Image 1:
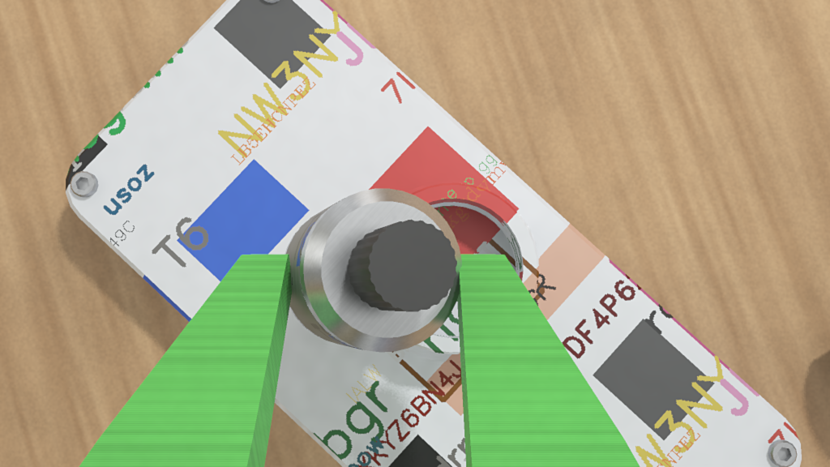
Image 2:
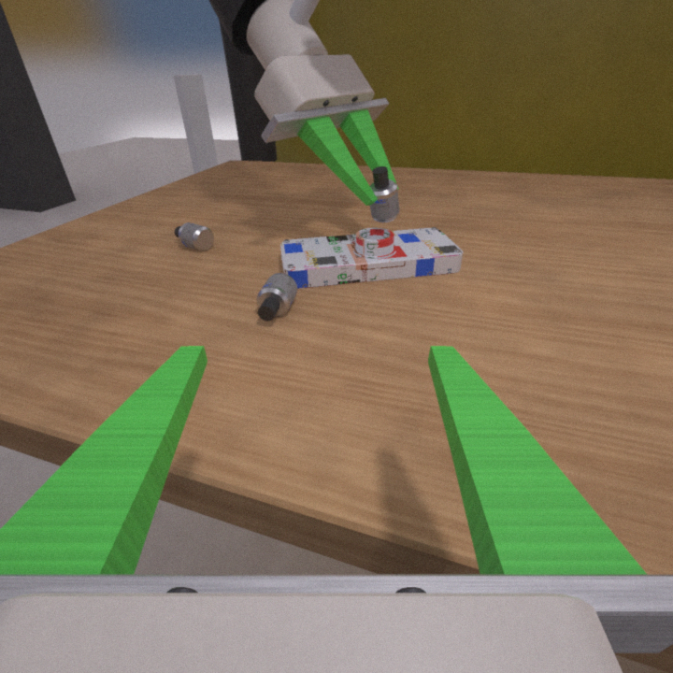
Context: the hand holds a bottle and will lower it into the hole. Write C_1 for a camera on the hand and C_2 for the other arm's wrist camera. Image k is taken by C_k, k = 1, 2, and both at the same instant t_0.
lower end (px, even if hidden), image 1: (348, 275)
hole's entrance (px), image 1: (453, 267)
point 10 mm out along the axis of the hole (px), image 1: (456, 265)
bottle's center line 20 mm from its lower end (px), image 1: (377, 270)
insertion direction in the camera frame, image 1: [0.00, 0.08, 1.00]
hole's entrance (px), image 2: (374, 234)
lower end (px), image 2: (385, 216)
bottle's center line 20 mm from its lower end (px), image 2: (382, 192)
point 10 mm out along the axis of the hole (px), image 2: (375, 221)
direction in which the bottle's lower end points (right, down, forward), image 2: [0.20, 0.67, 0.72]
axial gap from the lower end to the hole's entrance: 9.1 mm
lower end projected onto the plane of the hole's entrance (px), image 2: (385, 227)
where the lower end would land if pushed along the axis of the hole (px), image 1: (352, 276)
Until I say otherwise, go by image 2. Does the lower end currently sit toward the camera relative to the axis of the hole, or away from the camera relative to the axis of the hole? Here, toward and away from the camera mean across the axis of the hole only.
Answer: away
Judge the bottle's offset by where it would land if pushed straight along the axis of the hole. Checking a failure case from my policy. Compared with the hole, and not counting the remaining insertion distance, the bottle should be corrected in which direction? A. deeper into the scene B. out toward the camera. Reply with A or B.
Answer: B
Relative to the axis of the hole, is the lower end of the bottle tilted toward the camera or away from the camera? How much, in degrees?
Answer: 14° away
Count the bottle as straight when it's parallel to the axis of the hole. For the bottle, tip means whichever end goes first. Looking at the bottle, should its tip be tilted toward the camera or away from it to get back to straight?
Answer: toward
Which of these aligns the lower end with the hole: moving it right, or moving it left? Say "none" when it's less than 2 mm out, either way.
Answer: left
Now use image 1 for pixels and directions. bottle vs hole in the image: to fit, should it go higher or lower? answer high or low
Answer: high
